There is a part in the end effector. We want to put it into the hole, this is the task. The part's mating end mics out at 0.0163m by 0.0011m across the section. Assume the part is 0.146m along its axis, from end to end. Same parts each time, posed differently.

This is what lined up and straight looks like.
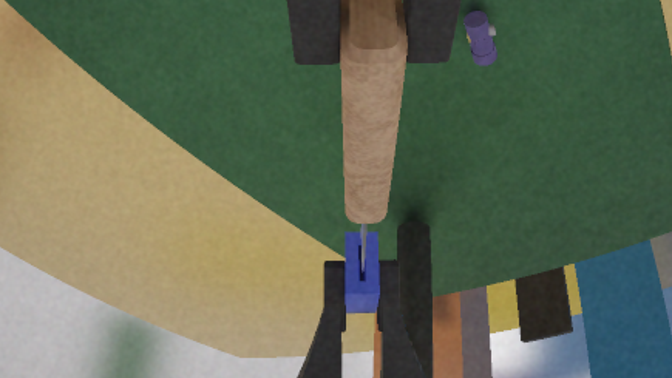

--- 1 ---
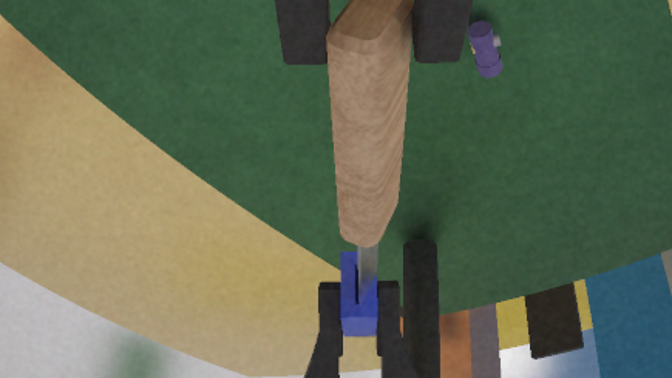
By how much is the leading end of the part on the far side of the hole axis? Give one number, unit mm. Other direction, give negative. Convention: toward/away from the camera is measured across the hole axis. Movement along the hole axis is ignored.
-3.4
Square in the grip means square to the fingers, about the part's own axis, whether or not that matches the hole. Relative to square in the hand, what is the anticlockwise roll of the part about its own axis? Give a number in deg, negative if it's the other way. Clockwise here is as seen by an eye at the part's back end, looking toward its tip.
-25
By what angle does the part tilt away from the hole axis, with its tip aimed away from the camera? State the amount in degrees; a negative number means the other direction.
-5
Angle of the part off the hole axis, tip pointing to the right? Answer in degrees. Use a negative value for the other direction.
0
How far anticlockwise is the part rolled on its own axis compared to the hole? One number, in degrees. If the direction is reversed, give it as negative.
-25
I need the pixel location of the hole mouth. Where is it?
x=358, y=283
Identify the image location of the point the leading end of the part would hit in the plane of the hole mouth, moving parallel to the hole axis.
x=367, y=291
